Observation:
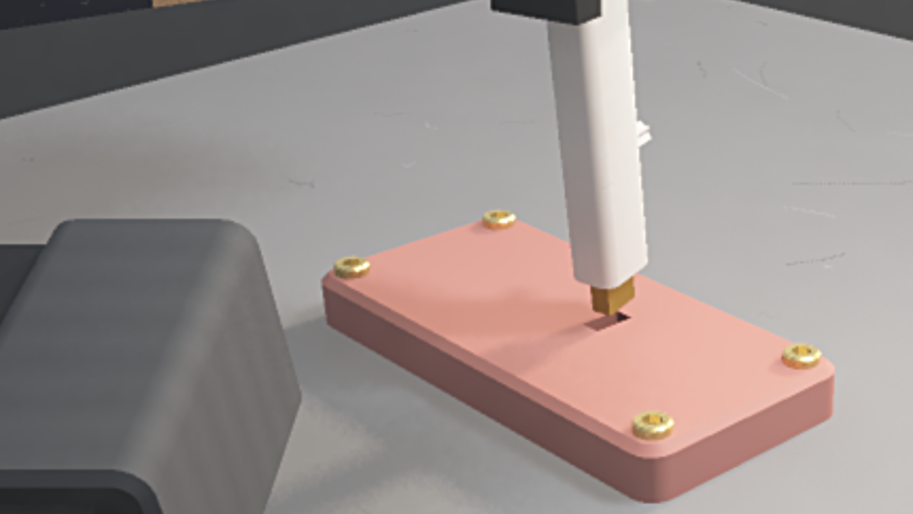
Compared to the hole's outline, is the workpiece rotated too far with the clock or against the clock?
against
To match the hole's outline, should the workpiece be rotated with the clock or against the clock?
with
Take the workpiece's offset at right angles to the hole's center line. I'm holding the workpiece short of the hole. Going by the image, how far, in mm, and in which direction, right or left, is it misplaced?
1.3 mm, right
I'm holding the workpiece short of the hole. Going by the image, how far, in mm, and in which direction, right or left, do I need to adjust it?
1.3 mm, left
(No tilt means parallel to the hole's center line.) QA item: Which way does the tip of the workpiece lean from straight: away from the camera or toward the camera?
The tip leans 5° away from the camera.
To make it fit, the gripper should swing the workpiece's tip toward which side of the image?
Left
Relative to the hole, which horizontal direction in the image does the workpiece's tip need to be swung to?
Left
